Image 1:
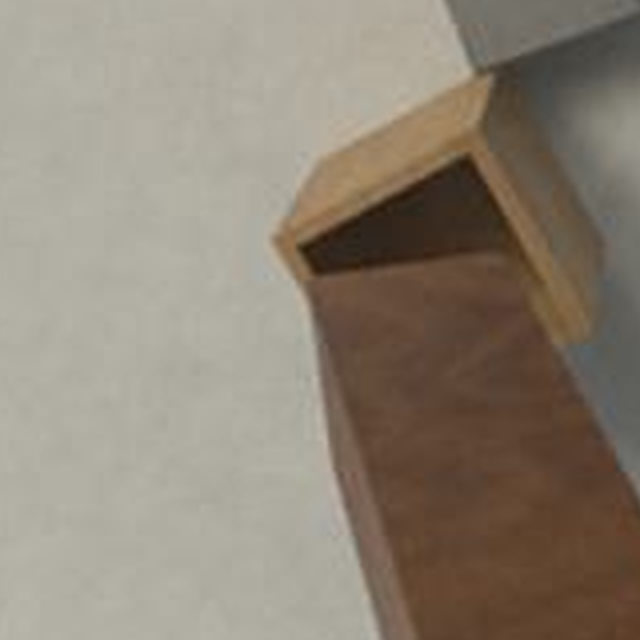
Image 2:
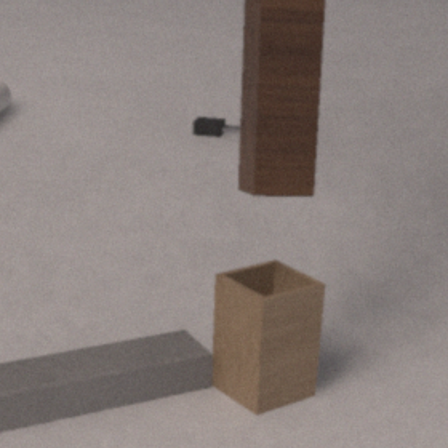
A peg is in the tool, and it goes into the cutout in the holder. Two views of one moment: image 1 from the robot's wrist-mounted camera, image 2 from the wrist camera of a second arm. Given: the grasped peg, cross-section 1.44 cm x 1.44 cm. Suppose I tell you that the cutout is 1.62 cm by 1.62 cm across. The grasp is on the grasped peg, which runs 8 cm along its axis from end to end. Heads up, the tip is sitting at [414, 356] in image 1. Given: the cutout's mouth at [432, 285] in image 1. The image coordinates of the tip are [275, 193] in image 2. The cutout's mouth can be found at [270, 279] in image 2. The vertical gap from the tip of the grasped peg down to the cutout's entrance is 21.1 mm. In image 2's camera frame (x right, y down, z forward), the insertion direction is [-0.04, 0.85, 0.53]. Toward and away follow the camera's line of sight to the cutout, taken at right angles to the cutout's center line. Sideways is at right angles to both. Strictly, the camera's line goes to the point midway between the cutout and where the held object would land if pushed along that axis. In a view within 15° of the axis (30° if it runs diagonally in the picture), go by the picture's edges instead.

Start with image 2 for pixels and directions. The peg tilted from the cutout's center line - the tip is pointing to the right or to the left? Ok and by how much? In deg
right, 1°
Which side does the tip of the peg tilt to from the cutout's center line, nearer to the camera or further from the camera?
nearer
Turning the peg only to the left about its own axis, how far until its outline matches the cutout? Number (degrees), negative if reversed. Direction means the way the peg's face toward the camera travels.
-23
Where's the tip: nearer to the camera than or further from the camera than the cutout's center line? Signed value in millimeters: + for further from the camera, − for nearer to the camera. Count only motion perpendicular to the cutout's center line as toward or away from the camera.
0.5
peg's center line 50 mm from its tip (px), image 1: [514, 603]
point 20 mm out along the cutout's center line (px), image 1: [409, 351]
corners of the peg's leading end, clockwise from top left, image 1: [310, 281], [495, 255], [515, 429], [335, 456]
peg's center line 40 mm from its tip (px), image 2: [283, 8]
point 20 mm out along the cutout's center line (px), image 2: [274, 198]
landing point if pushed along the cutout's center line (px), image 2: [270, 278]
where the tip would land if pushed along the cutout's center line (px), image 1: [439, 287]
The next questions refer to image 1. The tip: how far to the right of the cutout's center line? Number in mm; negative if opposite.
0.5
